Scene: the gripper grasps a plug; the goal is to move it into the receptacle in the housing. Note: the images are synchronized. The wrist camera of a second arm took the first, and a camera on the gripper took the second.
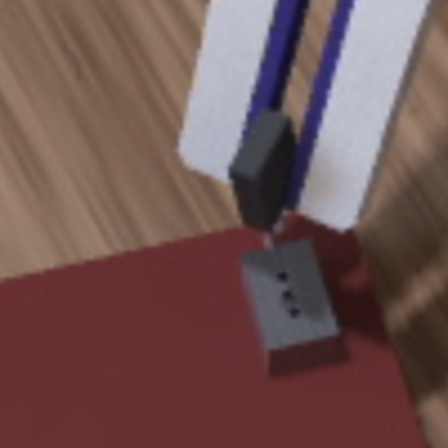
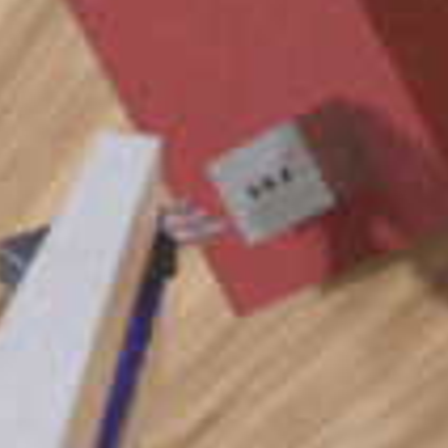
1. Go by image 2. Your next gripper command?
Tilt the plug's back end 5° down in the image, pivoting on its tip. Roll it 41° counterclockwise, as seen from its back end. Move the plug 3 mm farther from the camera. Then slide it straight in.
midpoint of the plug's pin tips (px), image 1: (279, 228)
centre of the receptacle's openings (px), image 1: (289, 293)
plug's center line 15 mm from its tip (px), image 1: (264, 162)
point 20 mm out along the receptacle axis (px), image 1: (283, 203)
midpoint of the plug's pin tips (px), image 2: (205, 215)
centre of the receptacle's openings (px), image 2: (268, 184)
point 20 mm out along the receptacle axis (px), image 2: (111, 265)
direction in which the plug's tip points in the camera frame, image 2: [0.63, -0.31, 0.72]
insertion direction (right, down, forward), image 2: [0.57, -0.38, 0.73]
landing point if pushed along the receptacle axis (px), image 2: (285, 174)
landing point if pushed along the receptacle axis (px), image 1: (282, 275)
